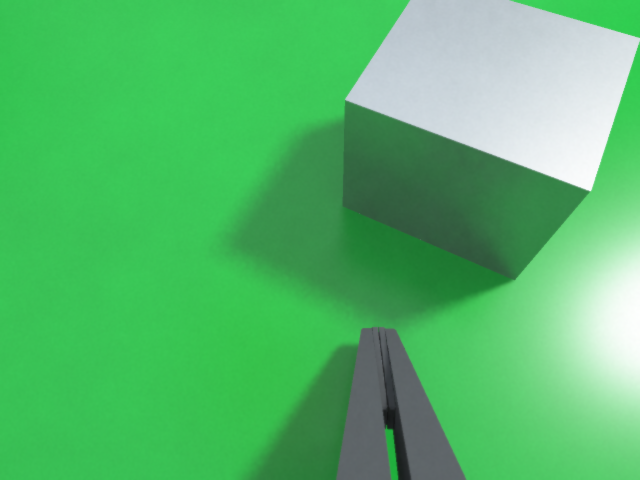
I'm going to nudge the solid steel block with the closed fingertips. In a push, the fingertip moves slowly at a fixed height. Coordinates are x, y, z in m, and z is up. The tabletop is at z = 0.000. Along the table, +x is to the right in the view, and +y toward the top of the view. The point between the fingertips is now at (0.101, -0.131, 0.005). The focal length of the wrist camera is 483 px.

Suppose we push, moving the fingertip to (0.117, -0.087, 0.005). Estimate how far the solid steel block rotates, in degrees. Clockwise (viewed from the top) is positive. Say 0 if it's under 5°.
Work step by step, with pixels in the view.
The push goes from (377, 336) to (426, 182).
In the view, it goes mostly up.
The center of mass is at (471, 133). Projected to the push's height, it's at (457, 172).
The push's line passes left of the center of mass.
Pushing up, left of the center of mass, turns it clockwise.
Answer: 9
